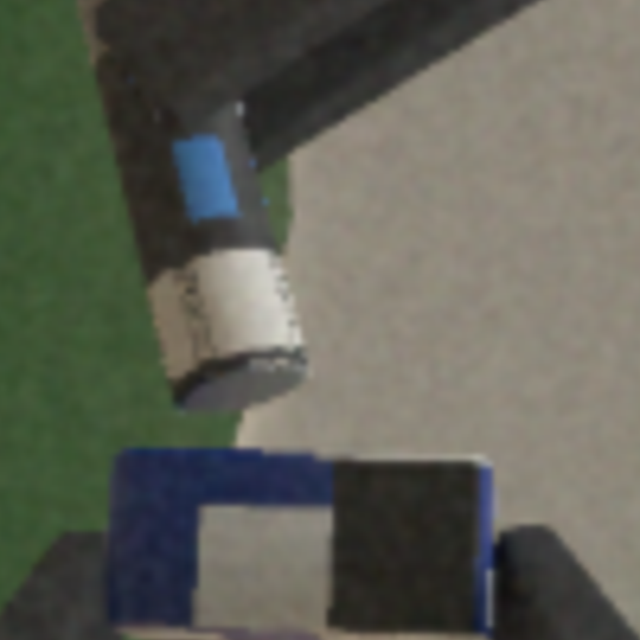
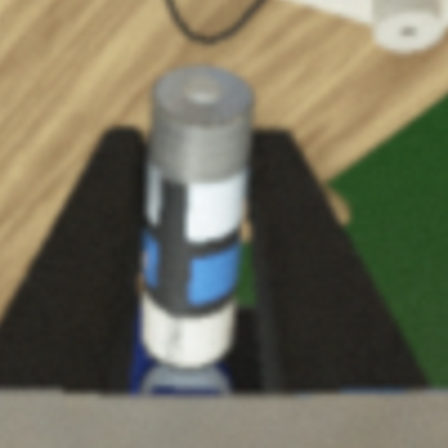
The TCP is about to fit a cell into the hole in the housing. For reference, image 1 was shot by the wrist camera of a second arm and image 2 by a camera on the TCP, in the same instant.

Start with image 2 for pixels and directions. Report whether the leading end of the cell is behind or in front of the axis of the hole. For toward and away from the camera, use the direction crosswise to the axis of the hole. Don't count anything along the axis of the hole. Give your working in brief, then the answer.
Image 2: tip at [186, 339], hole at [185, 387]
Image 1: tip at [243, 390], hole at [288, 472]
Let g be the gap along the axis, d the offset away from image 2's camera, and s the offset to the right in image 2
s ≈ 0.3 mm
In image 2 it looks 7.8 mm out along the axis: 0.37 g + 0.93 d = 7.8
In image 1 it looks 8.1 mm out along the axis: 0.99 g - 0.02 d - 0.17 s = 8.1
Solving: g = 8.3 mm, d = 5.1 mm
Answer: behind
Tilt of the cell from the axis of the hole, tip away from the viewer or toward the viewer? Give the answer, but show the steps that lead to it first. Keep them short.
If it were straight, the cell would be seen about 24° from end-on
It's seen about 41° from end-on
Its rear end leans 41 - 24 = 17° away from the viewer, so its tip points toward the viewer
Answer: toward
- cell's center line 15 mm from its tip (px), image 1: [208, 258]
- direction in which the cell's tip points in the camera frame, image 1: [0.25, 0.94, -0.25]
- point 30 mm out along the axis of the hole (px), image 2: [184, 310]
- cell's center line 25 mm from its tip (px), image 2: [193, 228]
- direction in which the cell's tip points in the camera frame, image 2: [-0.05, 0.82, 0.58]
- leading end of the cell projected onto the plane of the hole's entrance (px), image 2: [186, 359]
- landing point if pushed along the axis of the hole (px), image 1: [238, 471]
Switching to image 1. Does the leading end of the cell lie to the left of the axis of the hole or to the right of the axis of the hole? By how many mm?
left, 5.0 mm
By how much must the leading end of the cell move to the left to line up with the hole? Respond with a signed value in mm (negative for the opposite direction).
-5.0
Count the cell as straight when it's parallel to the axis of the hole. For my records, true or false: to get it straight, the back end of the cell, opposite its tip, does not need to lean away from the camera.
True
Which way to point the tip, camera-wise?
Away from the camera.
